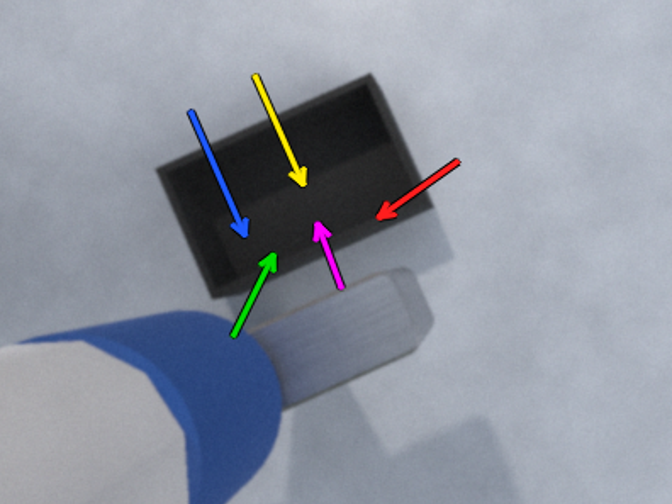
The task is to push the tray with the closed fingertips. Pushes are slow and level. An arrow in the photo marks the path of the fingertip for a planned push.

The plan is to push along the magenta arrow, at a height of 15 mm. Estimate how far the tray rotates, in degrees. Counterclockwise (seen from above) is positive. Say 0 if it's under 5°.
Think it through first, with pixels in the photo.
The push goes from [341, 287] to [317, 224].
In the photo, it goes mostly up.
The center of mass is at [304, 189].
The push's line passes through the center of mass.
Pushing up, through the center of mass, slides it with almost no turn.
Answer: 0
